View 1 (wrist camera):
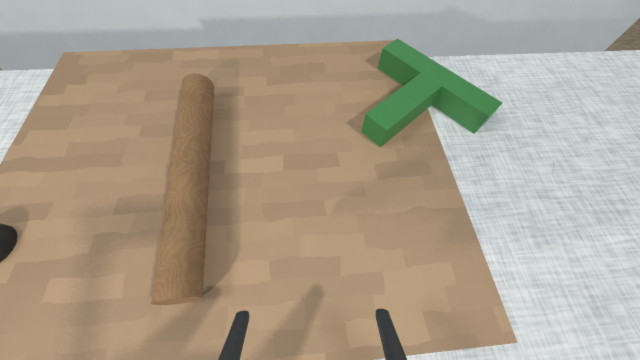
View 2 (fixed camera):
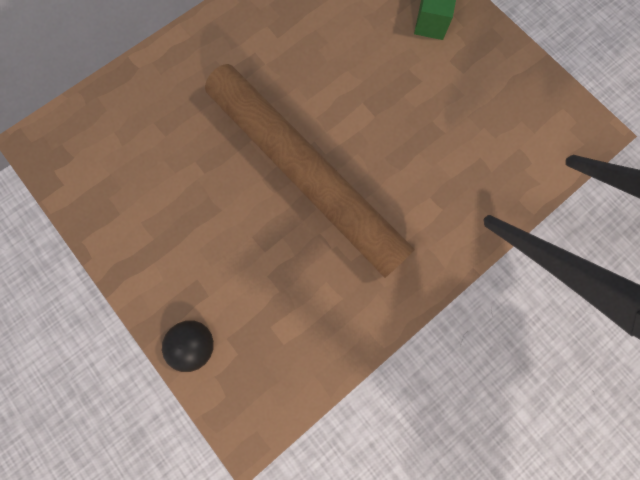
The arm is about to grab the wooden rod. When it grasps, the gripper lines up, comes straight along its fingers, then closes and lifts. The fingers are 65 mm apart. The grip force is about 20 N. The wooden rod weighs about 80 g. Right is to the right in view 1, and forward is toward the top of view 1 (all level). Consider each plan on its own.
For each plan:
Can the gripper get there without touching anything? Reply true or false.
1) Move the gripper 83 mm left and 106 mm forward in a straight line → true
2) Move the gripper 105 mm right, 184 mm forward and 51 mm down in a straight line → false
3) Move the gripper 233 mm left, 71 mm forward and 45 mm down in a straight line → false
